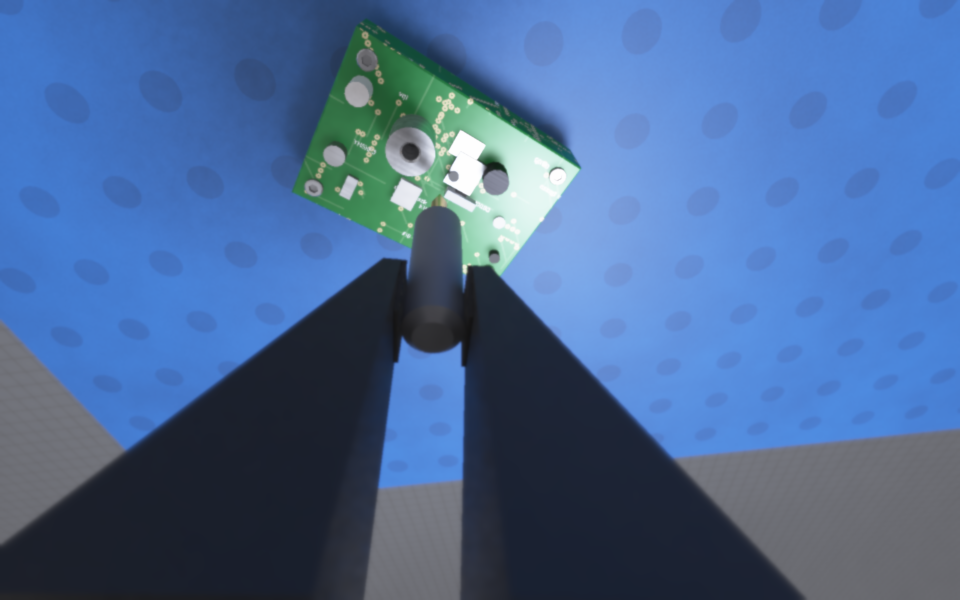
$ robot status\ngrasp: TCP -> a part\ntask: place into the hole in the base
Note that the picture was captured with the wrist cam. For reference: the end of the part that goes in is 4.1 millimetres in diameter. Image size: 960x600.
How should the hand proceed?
Move the part 9 mm to the left and 8 mm nearer to the camera. Then slide it straight in.
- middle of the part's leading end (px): (439, 194)
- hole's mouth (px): (410, 152)
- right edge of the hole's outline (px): (419, 154)
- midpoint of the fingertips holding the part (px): (435, 288)
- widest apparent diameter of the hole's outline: 18 px
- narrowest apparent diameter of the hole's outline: 17 px
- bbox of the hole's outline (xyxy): [401, 143, 419, 161]
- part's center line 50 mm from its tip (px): (433, 311)
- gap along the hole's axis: 7 mm
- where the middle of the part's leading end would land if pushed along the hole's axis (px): (440, 184)
